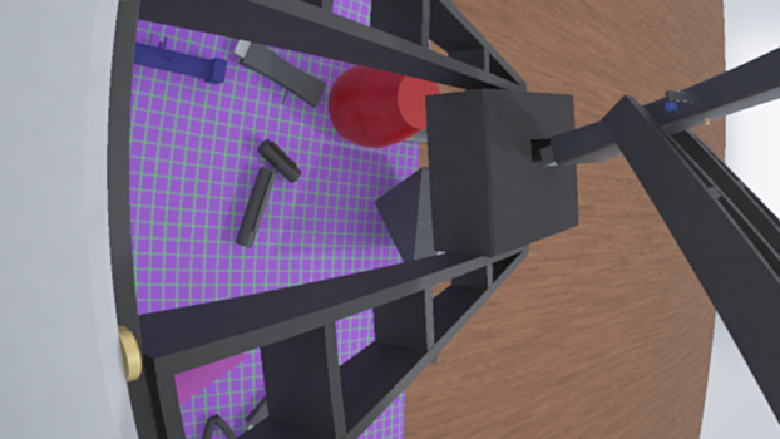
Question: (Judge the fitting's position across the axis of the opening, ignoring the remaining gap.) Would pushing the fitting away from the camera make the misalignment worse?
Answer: Yes

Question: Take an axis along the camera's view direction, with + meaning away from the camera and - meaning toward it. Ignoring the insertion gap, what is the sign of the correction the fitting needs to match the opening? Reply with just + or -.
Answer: -

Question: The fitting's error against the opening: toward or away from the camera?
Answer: Away

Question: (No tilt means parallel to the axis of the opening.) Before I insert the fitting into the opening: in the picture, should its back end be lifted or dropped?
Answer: Dropped

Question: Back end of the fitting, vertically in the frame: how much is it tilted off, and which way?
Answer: 14.1°, up

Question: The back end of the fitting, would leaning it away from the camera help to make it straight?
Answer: Yes

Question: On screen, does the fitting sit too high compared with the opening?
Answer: No

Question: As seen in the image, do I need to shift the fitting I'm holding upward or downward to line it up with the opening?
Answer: upward
